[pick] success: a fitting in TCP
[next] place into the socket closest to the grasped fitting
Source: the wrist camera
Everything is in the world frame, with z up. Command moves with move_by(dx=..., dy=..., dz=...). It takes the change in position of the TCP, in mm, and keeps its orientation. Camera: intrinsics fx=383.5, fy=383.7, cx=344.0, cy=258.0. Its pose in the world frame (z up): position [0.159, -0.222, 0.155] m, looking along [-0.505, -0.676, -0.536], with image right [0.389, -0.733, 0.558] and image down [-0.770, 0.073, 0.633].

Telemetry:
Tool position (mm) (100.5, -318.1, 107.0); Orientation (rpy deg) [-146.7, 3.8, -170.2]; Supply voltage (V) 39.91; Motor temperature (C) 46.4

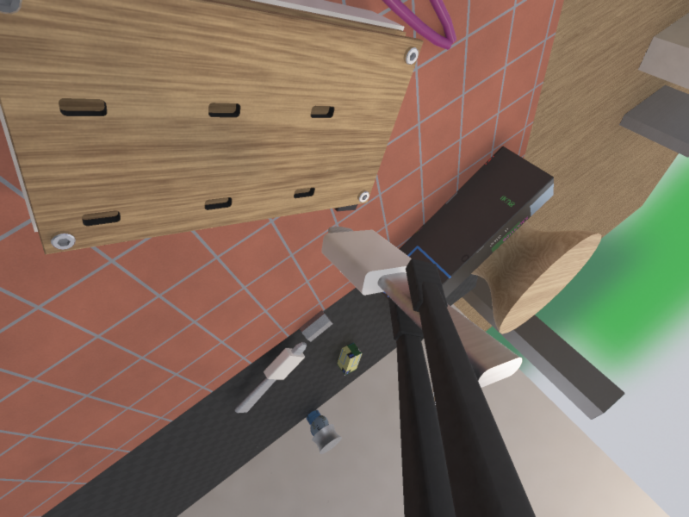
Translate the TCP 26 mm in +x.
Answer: move_by(dx=26.0, dy=0.0, dz=0.0)
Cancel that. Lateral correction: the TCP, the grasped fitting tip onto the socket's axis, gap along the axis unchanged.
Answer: move_by(dx=0.2, dy=-1.8, dz=0.0)
